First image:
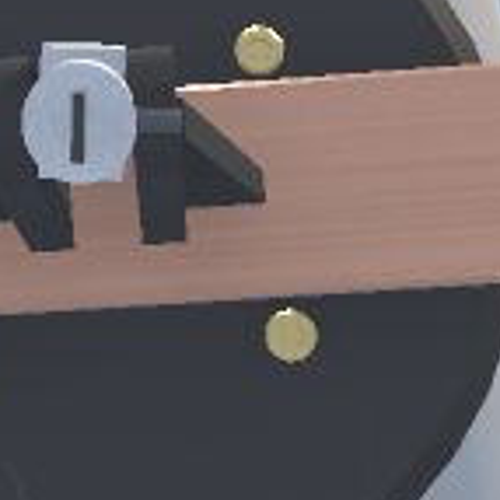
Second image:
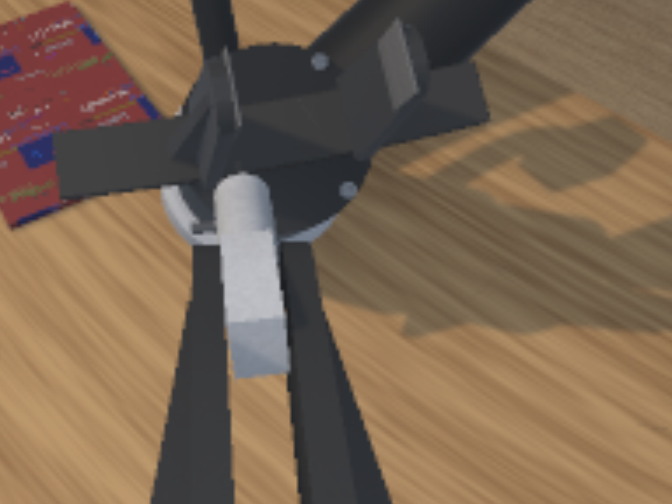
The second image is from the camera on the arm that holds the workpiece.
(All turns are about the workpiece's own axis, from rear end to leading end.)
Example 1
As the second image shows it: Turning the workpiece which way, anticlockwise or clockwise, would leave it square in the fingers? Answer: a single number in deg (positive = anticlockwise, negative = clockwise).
-6
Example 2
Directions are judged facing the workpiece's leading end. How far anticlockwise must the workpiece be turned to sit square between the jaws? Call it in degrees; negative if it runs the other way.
+6
